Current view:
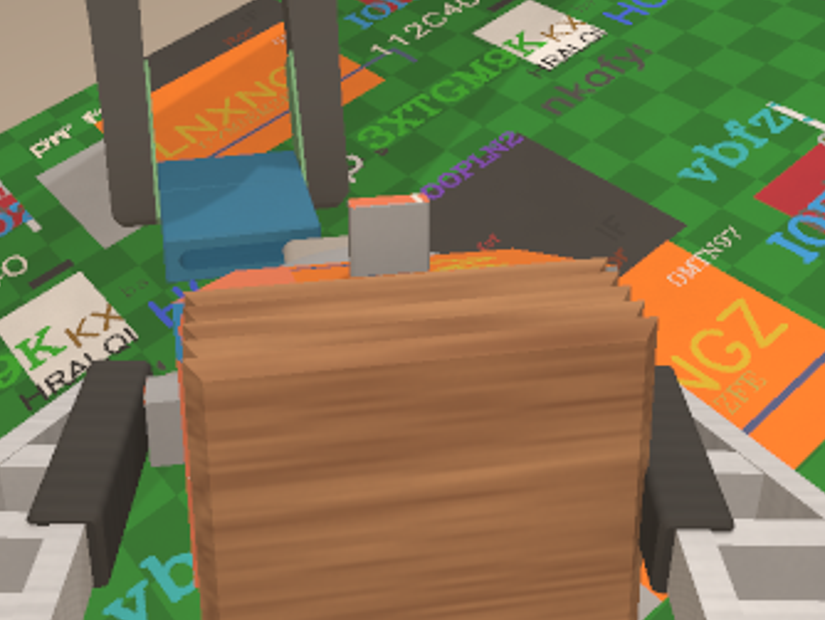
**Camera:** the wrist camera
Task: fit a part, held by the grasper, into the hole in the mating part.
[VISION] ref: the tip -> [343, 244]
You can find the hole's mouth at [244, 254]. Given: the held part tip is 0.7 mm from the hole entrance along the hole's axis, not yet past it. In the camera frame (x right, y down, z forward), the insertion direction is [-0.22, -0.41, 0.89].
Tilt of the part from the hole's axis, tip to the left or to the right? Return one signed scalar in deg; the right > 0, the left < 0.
+2
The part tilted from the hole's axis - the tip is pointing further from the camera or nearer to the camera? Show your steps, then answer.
If it were straight, the part would be seen about 32° from end-on
It's seen about 24° from end-on
Its rear end leans 32 - 24 = 8° nearer to the camera, so its tip points further from the camera
Answer: further
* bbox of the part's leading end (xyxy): [286, 231, 399, 256]
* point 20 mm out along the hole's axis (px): [262, 341]
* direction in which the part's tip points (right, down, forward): [-0.16, -0.29, 0.94]
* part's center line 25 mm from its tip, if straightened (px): [384, 352]
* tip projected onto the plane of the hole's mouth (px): [342, 241]
